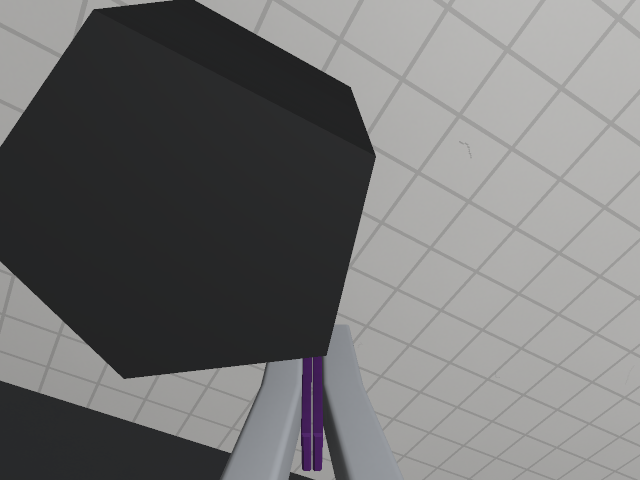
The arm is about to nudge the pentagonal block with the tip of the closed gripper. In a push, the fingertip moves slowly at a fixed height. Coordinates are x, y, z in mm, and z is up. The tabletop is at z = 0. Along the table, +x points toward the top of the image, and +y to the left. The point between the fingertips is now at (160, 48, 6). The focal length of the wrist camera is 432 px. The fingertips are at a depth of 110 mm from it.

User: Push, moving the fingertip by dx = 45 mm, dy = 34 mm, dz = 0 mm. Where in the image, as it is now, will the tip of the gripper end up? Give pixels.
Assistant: (139, 178)

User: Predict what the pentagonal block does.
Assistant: It slides, and turns clockwise by about 35° (seen from above).
